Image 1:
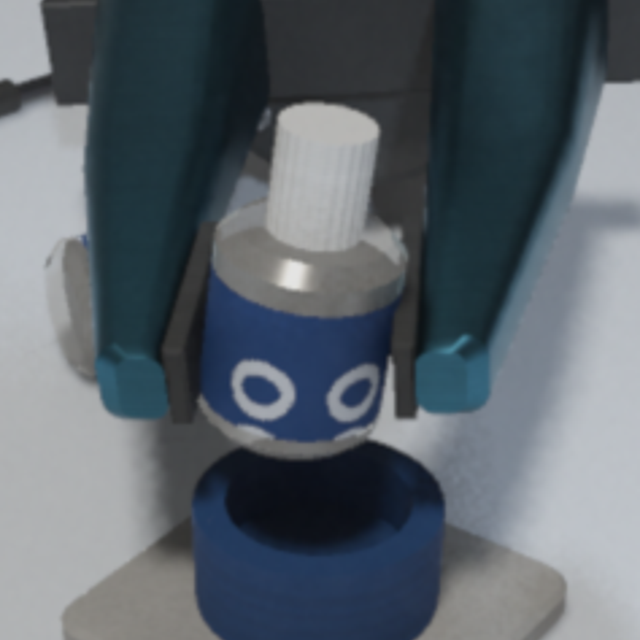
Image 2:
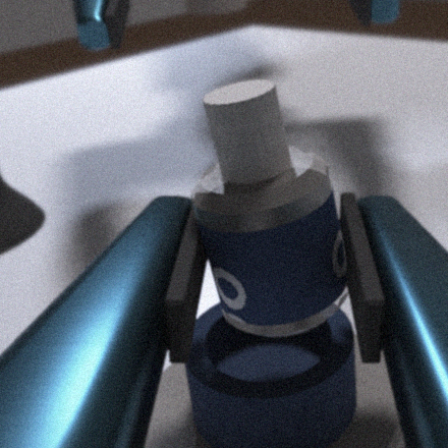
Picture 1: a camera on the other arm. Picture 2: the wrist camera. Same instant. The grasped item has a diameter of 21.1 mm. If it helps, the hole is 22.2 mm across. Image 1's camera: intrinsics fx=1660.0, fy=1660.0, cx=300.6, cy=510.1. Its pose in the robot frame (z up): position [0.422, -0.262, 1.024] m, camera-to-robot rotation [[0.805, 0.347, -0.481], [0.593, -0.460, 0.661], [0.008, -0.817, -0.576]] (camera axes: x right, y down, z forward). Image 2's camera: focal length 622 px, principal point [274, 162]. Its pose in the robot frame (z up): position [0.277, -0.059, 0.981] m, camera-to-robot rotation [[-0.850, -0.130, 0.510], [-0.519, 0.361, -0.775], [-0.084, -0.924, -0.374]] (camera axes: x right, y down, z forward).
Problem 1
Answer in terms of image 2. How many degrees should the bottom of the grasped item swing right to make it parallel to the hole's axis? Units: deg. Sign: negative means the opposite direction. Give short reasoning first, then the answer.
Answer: Bottom at [287, 302]
30 mm back along its center line: [248, 132]
If it were straight, that would be at [272, 128]
The difference has a component of 24.2 px left
At about 6.88 px/mm, that's 24.2 / 6.88 = 3.5 mm
Its top leans asin(3.5 / 30) = 7° that way, so its bottom points right
Answer: -7
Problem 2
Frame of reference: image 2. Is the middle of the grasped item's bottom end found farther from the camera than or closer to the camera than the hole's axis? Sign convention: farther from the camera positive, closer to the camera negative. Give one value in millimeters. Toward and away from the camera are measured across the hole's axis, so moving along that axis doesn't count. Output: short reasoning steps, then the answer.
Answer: Image 2: bottom at [287, 302], hole at [268, 336]
Image 1: bottom at [287, 417], hole at [318, 499]
Let g be the gap along the axis, d the offset away from image 2's camera, and s the offset to the right in image 2
s ≈ 3.9 mm
In image 2 it looks 5.0 mm out along the axis: 0.79 g + 0.61 d - 0.01 s = 5.0
In image 1 it looks 9.5 mm out along the axis: 0.82 g - 0.57 d + 0.01 s = 9.5
Solving: g = 9.1 mm, d = -3.5 mm
Answer: -3.5
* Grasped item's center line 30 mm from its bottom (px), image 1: [321, 179]
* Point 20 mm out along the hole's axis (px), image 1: [321, 351]
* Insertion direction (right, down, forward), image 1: [-0.01, 0.82, 0.58]
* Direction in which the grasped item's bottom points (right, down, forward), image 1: [-0.13, 0.81, 0.58]
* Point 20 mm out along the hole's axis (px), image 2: [257, 235]
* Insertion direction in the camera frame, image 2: [0.08, 0.92, 0.37]
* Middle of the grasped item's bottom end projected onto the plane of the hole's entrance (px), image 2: [291, 347]
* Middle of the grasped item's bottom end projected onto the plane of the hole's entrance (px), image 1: [286, 481]
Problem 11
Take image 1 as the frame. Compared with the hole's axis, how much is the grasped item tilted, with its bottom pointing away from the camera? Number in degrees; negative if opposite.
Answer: 0
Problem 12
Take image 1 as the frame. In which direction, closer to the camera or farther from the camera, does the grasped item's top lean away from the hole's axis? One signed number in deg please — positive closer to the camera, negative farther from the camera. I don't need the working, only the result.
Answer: 0
